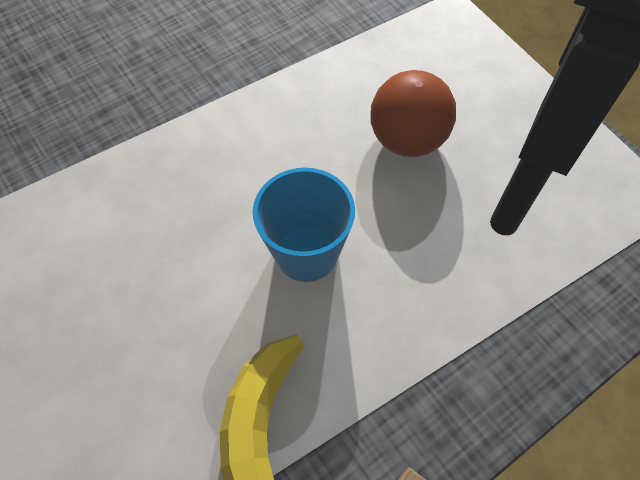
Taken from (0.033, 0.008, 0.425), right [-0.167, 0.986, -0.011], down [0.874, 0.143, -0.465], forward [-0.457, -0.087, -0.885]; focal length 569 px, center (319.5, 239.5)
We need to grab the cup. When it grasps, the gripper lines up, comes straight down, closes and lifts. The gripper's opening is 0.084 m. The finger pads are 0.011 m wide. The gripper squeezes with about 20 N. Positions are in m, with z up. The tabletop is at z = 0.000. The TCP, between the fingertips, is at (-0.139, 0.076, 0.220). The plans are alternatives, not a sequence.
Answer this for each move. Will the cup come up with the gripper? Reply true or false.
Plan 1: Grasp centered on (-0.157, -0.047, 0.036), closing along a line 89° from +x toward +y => true
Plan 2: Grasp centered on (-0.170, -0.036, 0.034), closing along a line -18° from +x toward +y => true
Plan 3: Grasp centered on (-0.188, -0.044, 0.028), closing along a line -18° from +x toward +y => false
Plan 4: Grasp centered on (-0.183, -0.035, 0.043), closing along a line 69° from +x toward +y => true
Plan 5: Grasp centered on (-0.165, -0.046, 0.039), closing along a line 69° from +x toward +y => true
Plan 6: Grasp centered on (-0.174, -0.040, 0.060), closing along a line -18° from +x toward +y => true
